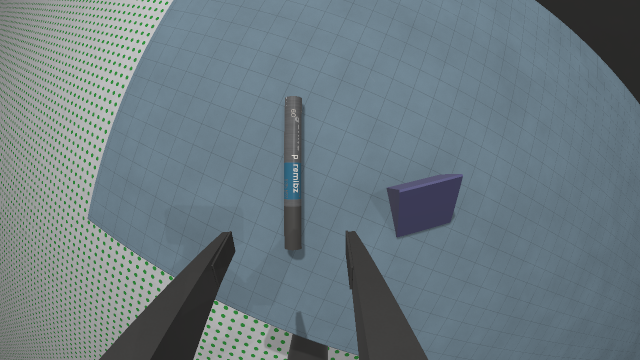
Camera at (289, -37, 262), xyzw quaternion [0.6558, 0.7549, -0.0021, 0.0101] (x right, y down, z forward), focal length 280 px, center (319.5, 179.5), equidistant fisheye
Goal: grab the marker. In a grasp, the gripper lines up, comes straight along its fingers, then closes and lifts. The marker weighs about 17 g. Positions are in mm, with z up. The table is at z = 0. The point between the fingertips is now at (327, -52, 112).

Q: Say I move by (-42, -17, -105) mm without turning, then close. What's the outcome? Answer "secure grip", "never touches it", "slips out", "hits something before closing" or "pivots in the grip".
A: secure grip

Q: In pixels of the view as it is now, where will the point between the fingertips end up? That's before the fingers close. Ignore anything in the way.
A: (290, 167)

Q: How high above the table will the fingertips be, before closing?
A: 7 mm
